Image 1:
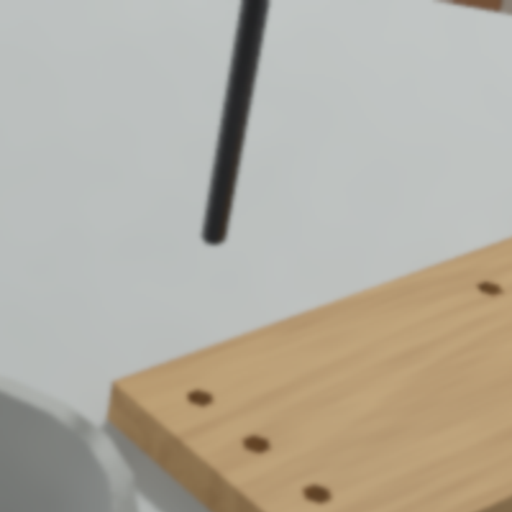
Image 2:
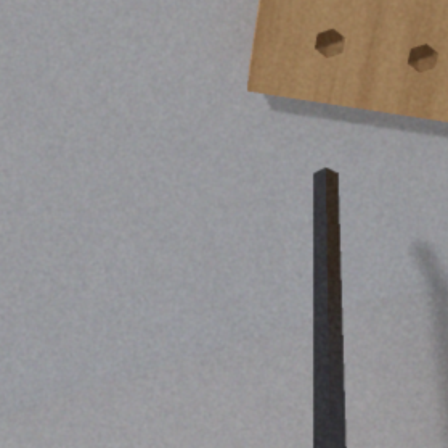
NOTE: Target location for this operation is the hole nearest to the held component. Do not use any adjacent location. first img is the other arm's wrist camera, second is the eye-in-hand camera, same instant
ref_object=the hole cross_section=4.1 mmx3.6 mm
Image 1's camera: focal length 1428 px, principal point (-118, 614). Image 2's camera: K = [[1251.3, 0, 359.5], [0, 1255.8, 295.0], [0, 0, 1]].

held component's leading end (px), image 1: (213, 240)
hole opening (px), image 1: (200, 398)
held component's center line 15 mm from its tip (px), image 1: (232, 129)
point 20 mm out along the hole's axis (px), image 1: (226, 273)
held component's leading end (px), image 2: (325, 178)
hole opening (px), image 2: (330, 43)
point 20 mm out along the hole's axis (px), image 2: (332, 125)
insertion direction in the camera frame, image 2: [-0.03, -0.61, 0.79]
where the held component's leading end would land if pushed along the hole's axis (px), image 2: (324, 67)
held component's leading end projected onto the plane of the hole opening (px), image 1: (180, 404)

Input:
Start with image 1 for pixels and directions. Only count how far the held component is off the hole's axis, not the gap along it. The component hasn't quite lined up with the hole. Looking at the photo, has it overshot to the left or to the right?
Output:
It has overshot to the left.

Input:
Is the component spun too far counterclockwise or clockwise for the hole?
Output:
Counterclockwise

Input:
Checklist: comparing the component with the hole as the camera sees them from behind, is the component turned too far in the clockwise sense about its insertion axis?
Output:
No

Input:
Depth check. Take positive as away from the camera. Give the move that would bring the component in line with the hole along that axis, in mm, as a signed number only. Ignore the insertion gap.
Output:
+2

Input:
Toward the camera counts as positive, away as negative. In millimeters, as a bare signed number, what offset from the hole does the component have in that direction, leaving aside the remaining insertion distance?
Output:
2

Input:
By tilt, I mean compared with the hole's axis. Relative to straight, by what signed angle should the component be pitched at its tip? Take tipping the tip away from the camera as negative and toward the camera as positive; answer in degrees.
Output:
+2°

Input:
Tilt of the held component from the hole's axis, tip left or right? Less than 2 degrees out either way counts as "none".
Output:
none
